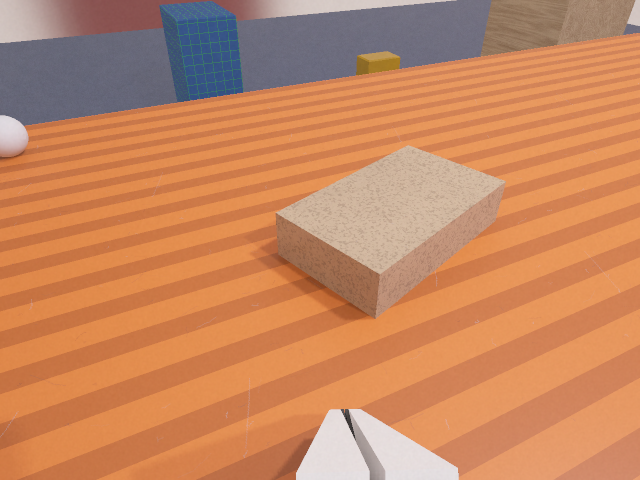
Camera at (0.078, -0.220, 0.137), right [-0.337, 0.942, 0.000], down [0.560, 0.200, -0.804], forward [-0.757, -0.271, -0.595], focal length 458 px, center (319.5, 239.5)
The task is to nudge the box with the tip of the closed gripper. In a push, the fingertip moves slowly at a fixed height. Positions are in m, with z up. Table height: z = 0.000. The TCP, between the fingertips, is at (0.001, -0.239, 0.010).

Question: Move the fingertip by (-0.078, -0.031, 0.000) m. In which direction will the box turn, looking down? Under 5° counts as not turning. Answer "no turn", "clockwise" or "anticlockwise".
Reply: clockwise

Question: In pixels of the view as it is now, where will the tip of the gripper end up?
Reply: (330, 253)
